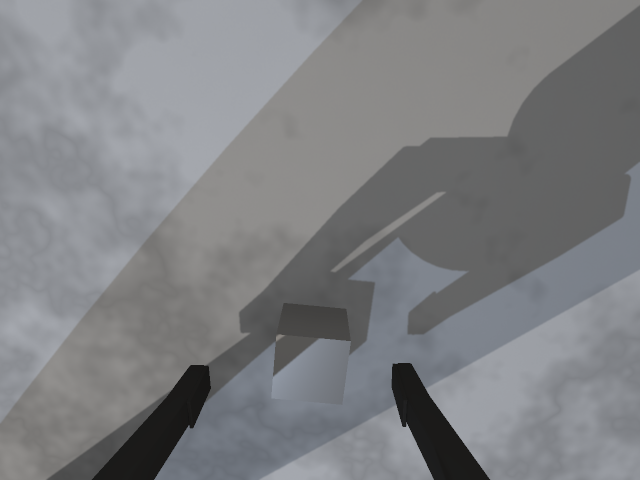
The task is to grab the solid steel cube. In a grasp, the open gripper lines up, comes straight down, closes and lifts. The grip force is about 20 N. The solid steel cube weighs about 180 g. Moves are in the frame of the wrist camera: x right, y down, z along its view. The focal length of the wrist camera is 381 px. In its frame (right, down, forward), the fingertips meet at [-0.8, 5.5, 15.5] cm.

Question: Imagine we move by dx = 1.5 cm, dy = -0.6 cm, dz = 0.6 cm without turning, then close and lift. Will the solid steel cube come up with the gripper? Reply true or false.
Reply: true

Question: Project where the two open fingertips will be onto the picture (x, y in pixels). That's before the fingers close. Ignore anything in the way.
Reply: [249, 357] and [423, 356]

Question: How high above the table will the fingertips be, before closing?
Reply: 1.6 cm
